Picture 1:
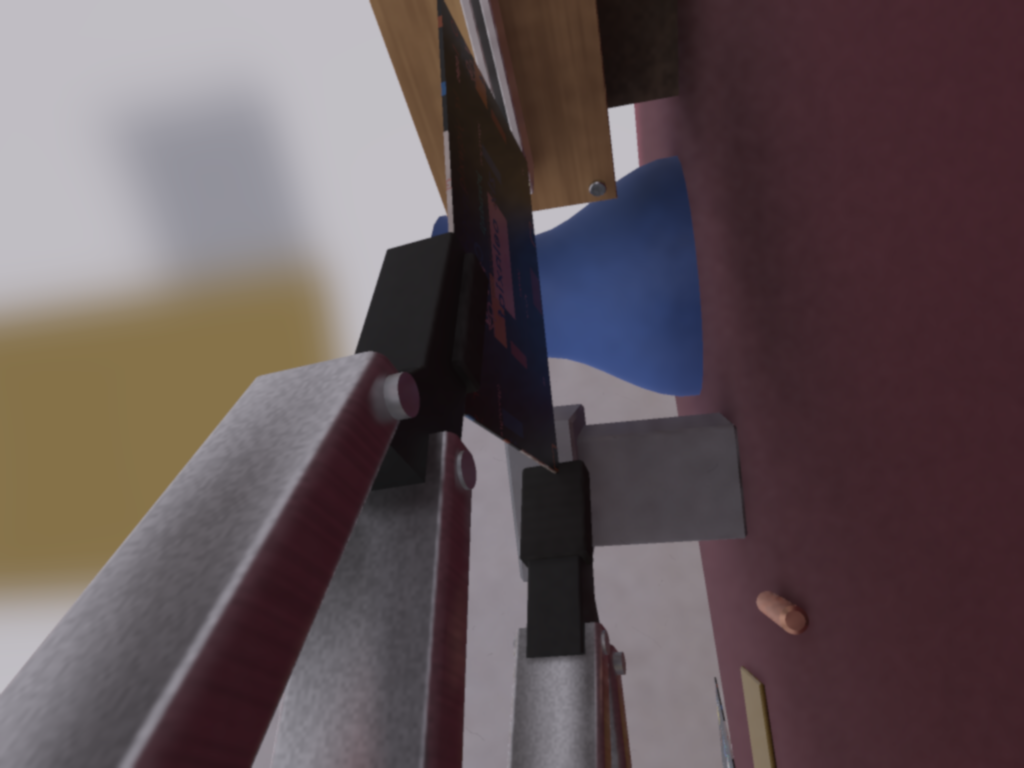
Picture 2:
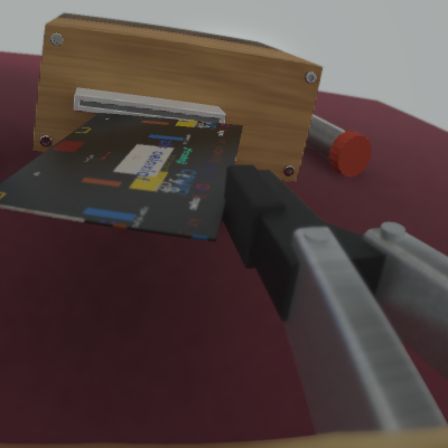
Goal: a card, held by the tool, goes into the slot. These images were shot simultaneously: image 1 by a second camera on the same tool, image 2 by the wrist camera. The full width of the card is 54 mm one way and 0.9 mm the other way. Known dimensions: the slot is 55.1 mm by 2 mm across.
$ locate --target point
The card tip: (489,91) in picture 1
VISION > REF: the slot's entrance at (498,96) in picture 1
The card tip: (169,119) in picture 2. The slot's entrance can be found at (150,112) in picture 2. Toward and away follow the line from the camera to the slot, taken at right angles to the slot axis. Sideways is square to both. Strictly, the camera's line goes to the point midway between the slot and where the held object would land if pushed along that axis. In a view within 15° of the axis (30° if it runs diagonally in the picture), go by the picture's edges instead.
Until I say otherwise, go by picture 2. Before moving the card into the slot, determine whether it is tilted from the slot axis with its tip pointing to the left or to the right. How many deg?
Right, 17 degrees
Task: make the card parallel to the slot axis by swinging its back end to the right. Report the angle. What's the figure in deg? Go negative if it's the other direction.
17
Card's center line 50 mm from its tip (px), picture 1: (505,280)
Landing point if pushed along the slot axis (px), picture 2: (166,113)
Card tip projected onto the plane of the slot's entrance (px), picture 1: (491,72)
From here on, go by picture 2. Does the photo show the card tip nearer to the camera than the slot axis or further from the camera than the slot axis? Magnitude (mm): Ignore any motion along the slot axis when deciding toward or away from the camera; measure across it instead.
Further, 3 mm
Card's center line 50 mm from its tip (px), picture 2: (133,164)
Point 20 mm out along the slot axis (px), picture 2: (156,126)
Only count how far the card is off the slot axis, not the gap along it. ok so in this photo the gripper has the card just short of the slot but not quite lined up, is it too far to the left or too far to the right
too far to the right
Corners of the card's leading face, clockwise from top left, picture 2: (103,112), (239,124), (239,127), (103,115)
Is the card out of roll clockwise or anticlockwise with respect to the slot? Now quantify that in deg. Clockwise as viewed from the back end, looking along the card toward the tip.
Anticlockwise, 8 degrees
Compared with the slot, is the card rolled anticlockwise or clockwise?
Anticlockwise
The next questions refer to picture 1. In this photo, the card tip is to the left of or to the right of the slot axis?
Left
